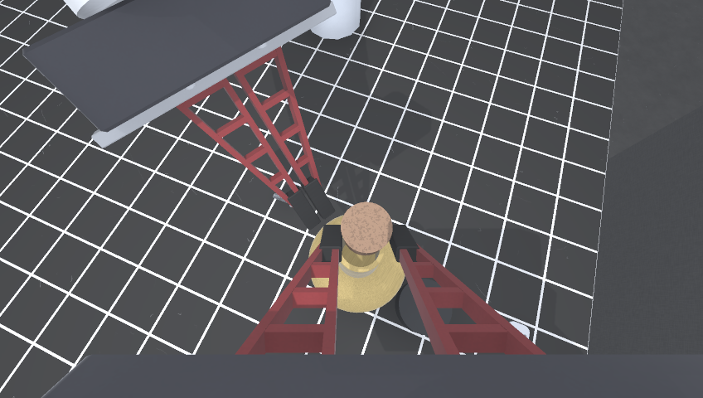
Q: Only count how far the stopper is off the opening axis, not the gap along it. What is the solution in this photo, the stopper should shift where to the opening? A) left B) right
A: A

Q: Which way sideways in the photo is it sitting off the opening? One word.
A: right

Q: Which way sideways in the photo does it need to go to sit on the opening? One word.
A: left

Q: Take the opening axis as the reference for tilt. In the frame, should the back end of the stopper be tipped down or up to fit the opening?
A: up

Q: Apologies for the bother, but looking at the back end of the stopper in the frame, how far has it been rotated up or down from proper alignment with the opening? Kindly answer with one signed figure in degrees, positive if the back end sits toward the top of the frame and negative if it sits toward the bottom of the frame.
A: -3.2°

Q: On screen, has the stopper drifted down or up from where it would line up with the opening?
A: Up

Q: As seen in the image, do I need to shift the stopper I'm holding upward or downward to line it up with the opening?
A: downward

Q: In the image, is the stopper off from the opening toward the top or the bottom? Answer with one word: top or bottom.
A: top
